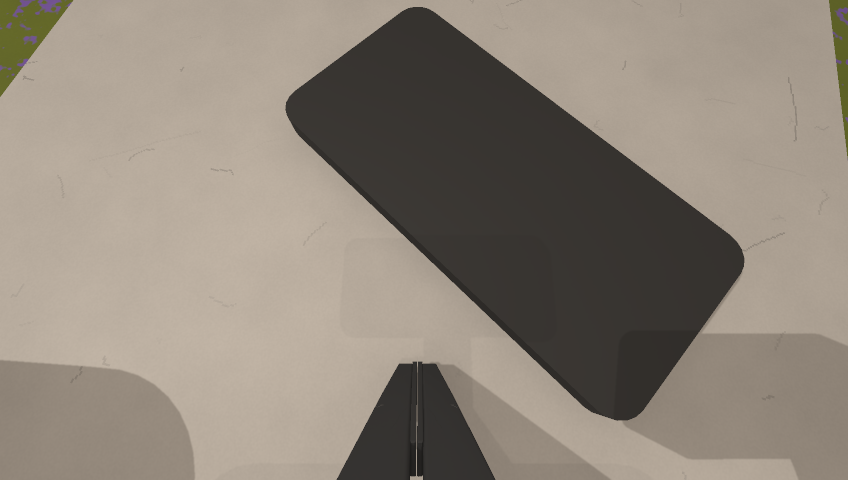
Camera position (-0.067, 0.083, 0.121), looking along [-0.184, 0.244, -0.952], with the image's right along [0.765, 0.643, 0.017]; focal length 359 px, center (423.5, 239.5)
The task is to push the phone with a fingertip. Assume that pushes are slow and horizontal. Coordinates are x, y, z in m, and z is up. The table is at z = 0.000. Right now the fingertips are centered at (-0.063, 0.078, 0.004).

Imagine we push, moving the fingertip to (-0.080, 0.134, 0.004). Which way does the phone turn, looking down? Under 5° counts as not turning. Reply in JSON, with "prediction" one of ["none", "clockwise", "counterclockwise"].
{"prediction": "none"}
